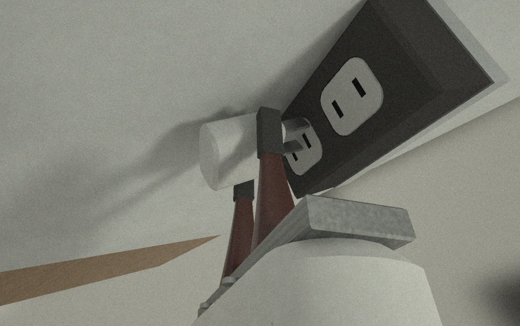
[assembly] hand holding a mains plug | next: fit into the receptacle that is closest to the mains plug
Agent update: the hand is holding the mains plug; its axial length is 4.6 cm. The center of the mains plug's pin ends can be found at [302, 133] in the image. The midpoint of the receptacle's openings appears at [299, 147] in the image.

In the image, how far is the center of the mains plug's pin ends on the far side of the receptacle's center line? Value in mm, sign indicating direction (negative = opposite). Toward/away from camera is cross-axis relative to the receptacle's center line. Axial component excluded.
-5
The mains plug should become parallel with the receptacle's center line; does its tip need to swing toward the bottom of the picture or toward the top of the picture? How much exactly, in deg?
2.7° down
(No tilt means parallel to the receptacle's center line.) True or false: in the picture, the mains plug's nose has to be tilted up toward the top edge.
False
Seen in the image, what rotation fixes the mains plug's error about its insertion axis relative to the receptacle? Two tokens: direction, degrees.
clockwise 23.0
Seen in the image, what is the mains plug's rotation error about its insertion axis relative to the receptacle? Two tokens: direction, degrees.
anticlockwise 23.0
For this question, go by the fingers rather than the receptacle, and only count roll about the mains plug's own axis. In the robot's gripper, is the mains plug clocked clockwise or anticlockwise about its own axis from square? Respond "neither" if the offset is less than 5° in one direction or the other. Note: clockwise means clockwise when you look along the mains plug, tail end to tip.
anticlockwise
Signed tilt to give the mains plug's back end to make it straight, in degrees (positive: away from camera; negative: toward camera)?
-2.7°
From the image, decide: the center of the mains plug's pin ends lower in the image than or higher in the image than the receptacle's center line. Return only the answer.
higher
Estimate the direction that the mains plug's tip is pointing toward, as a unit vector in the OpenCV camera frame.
[0.88, -0.24, 0.42]
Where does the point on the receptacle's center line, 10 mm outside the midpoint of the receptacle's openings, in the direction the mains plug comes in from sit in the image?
[282, 151]
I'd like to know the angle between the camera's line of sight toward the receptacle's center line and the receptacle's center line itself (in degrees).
52.9
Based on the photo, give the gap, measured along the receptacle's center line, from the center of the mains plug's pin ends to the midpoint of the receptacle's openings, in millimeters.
1
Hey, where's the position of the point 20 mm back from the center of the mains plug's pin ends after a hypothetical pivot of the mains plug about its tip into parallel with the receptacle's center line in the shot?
[265, 141]
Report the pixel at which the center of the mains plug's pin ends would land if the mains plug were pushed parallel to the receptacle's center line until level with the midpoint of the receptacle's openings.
[303, 133]
